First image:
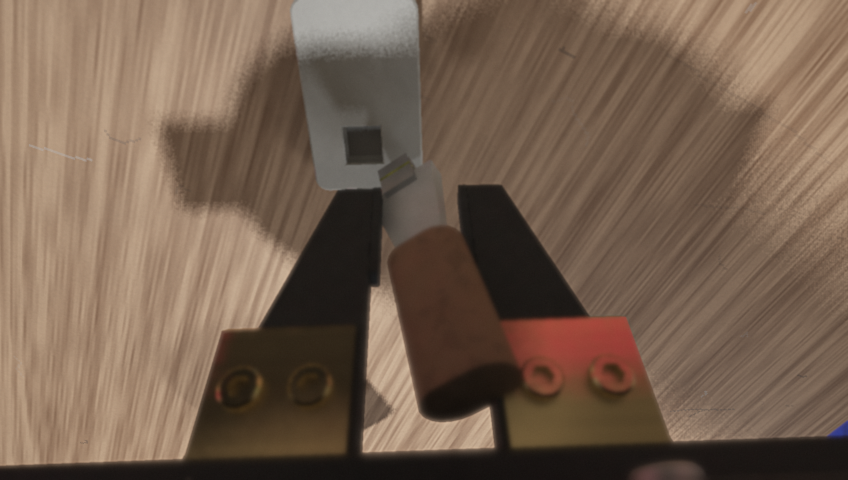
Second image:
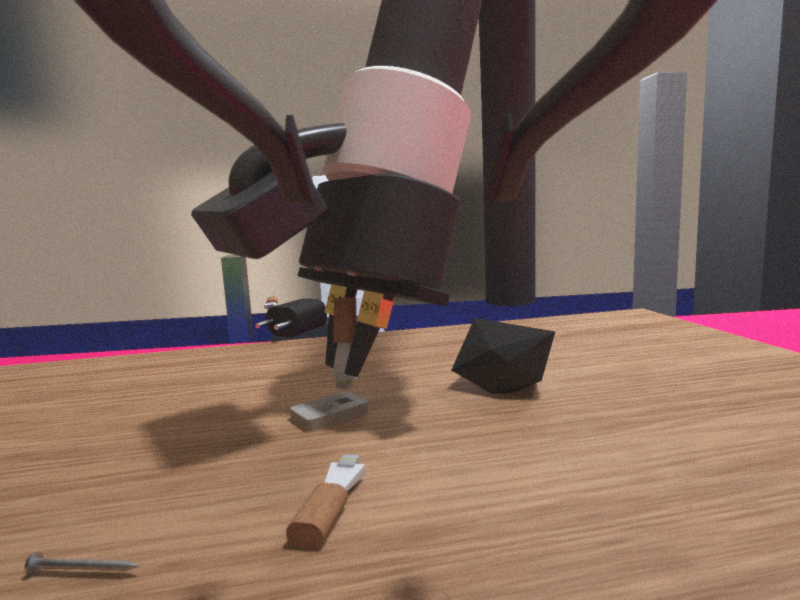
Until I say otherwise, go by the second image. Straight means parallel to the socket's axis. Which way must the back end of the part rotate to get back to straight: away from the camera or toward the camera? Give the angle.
Toward the camera, 15°
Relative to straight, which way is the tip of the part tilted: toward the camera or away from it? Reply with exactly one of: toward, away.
toward
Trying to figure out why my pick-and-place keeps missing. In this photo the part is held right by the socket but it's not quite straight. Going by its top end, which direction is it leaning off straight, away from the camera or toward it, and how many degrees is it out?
Away from the camera, 15°
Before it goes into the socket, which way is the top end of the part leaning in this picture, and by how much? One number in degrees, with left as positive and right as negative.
-5°
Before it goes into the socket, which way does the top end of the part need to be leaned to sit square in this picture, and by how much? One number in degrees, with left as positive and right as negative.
5°
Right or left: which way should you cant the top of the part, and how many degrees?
Left, 5 degrees
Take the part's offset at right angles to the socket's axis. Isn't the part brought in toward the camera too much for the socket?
No
